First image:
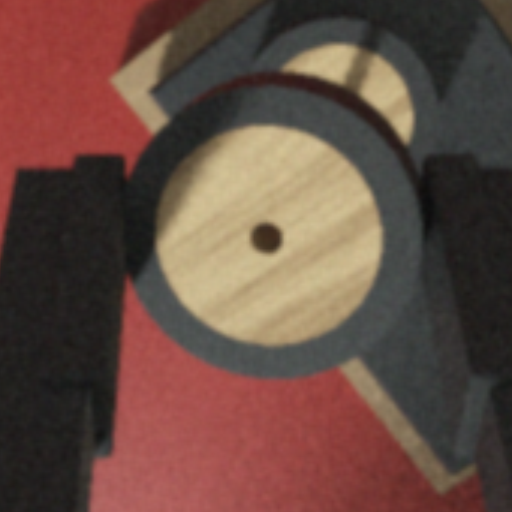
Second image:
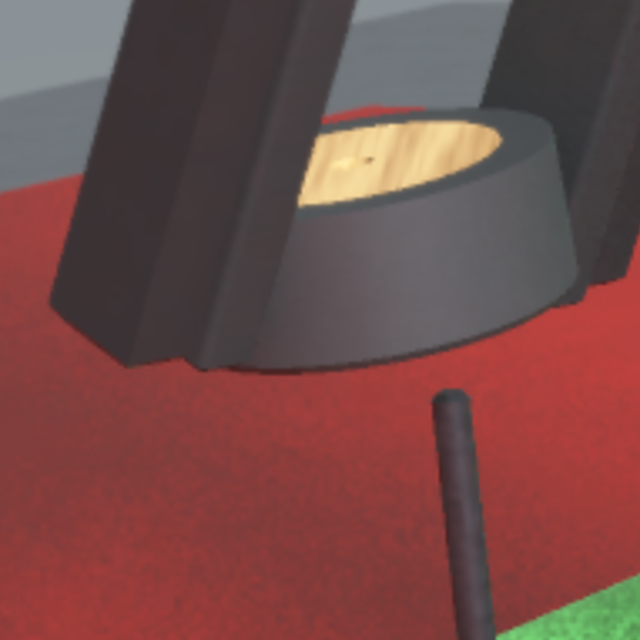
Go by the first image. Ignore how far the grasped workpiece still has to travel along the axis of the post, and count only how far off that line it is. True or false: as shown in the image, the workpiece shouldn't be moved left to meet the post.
True

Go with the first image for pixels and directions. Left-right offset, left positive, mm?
7.0 mm

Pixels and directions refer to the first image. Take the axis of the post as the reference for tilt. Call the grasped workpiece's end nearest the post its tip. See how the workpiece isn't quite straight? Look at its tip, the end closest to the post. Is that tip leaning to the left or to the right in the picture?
Right
